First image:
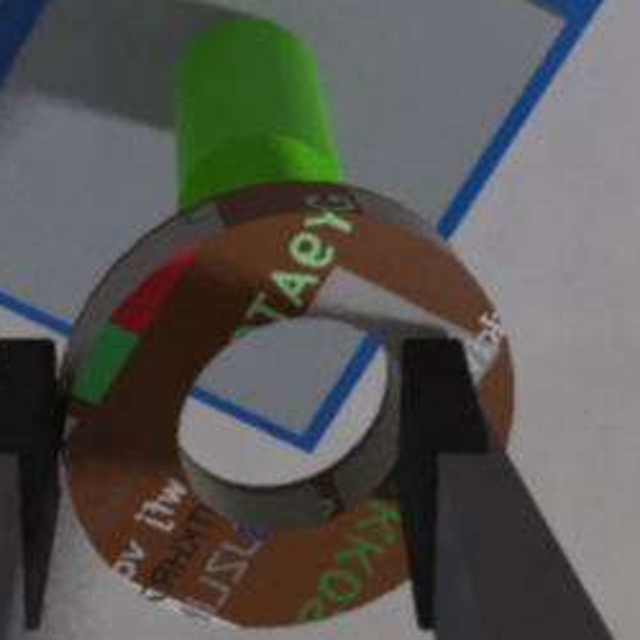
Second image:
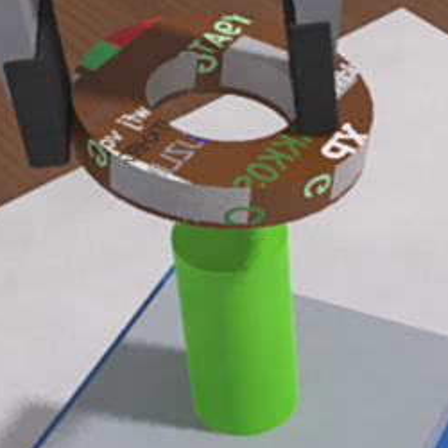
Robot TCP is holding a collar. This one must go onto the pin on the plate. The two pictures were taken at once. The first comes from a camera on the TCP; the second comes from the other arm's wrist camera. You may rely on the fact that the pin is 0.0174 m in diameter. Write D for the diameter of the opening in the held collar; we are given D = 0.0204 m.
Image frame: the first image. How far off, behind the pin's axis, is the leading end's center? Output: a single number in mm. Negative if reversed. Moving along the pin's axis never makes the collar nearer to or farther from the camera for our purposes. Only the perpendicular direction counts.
5.9

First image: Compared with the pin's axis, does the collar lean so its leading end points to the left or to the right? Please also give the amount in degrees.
Left, 9.4°

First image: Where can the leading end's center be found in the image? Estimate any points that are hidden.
(277, 384)

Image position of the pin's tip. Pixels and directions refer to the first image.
(262, 213)

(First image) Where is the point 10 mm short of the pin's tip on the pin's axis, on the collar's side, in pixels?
(268, 260)

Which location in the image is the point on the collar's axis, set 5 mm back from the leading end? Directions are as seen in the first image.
(290, 415)

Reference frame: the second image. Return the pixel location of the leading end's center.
(219, 136)

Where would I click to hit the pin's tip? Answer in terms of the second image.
(229, 233)

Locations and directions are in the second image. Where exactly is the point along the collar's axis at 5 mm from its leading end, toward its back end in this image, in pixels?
(222, 105)

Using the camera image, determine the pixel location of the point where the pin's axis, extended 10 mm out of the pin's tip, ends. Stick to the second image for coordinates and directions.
(223, 179)

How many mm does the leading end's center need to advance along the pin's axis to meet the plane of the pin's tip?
22.0 mm

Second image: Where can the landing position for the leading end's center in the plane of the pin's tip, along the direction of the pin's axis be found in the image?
(231, 259)

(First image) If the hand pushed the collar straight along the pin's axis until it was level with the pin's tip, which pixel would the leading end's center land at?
(263, 266)
